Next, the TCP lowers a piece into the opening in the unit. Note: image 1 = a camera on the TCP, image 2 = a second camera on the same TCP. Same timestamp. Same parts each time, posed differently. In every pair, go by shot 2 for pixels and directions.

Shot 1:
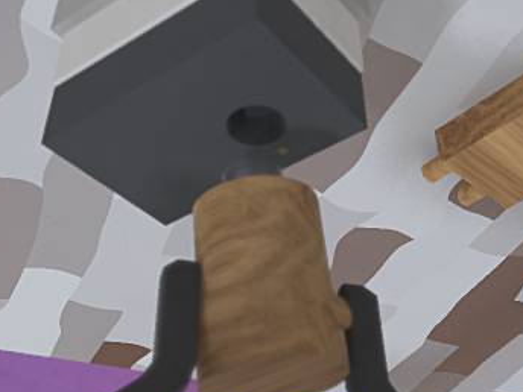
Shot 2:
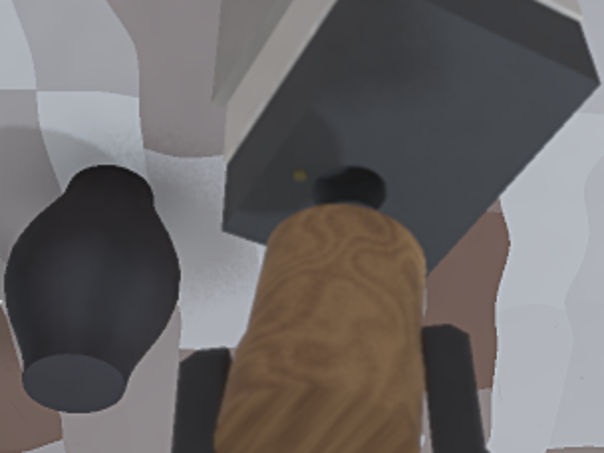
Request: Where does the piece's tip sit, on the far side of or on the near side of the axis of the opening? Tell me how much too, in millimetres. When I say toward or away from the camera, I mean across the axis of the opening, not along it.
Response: Near side, 2.3 mm
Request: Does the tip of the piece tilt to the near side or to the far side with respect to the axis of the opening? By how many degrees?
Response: Far side, 4.7°
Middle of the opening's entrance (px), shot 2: (349, 193)
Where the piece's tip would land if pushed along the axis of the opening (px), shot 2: (348, 182)
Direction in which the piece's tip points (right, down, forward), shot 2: [0.07, -0.60, 0.80]

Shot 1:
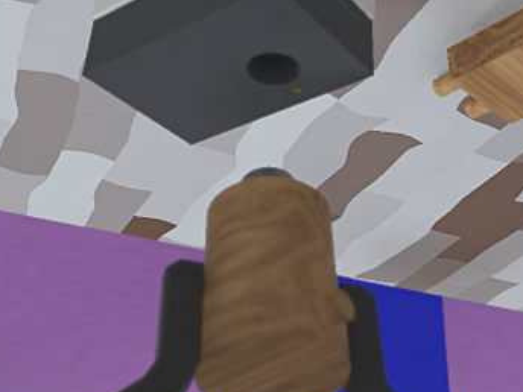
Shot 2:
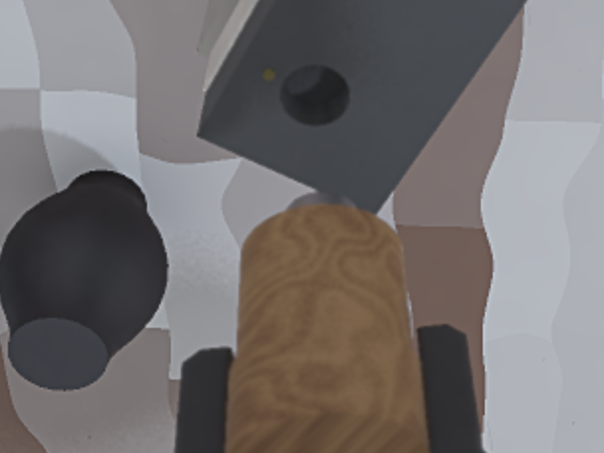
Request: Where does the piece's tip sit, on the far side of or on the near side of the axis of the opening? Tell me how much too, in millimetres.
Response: Far side, 3.1 mm
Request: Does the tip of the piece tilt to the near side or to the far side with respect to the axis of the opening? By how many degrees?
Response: Near side, 12.9°
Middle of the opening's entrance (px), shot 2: (315, 96)
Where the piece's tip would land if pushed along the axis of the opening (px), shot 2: (322, 111)
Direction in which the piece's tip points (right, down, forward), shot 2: [-0.07, -0.70, 0.71]
